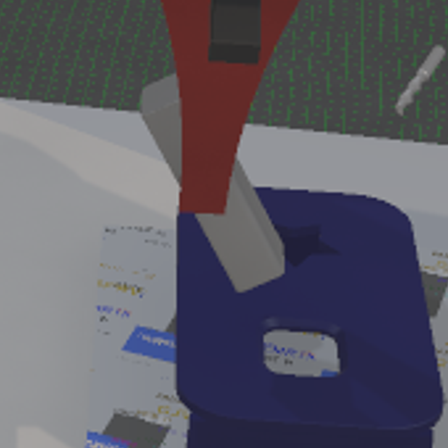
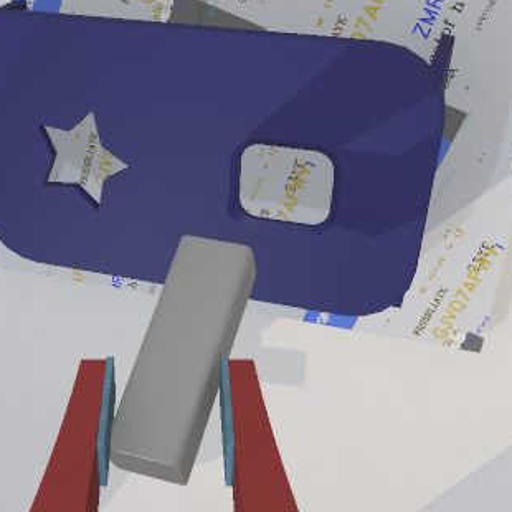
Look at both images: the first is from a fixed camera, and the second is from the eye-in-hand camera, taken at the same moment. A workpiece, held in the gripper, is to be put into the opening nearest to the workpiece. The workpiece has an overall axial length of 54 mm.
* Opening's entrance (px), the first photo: (302, 346)
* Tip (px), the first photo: (260, 267)
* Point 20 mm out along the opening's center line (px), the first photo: (311, 277)
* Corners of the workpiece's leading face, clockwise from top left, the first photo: (235, 261), (283, 241), (285, 274), (236, 294)
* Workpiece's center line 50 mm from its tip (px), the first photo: (172, 103)
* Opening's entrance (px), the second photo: (283, 188)
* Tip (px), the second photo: (219, 255)
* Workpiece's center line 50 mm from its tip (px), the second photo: (150, 452)
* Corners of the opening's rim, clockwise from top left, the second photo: (238, 144), (335, 156), (326, 231), (235, 218)
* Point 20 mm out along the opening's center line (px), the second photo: (261, 223)
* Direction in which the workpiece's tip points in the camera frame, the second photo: [0.31, -0.89, 0.35]
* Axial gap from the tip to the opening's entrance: 15.6 mm
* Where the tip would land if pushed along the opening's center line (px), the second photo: (238, 228)
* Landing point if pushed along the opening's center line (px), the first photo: (254, 320)

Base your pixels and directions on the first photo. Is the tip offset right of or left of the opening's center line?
Left

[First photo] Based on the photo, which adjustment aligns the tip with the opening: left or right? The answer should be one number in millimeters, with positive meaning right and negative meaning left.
+12.8

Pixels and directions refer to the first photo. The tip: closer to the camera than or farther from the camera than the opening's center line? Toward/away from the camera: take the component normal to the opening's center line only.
Farther

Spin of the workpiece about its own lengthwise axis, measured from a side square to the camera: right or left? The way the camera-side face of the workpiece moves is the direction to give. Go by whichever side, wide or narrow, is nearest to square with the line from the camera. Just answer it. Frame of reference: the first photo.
Left

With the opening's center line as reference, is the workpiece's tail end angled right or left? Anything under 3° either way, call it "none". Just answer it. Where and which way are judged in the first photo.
Left

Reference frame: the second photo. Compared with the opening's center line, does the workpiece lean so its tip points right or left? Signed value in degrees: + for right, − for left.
+1
